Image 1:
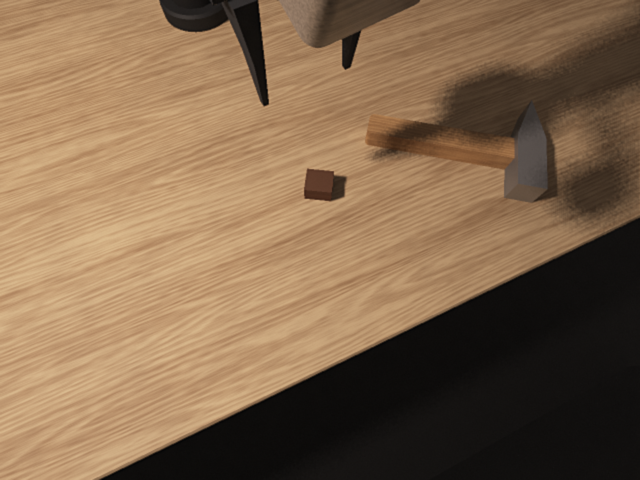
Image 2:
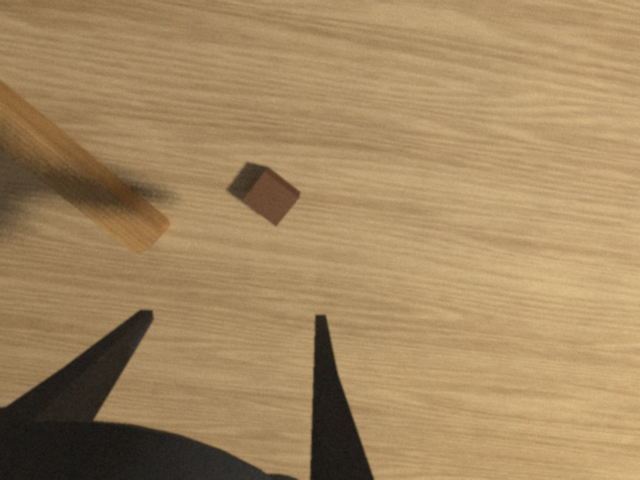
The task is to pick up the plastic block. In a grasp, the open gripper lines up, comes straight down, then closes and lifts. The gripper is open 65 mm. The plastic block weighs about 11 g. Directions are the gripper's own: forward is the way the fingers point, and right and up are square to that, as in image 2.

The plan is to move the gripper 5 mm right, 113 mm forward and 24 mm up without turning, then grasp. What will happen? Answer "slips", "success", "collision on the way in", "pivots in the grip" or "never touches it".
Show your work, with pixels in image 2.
Open fingertips: (228, 190) and (326, 193)
Their height above the table: 6 mm
Way in: clear.
The fingers overlap it by 12 mm from their tips.
Width at the pads: 35 mm
Once gripped, the pads press on it head-on.
Weight: about 11 g
Center of mass: (272, 196), 3 mm horizontally from the middle of where it's gripped
The pads can hold that.
Answer: success
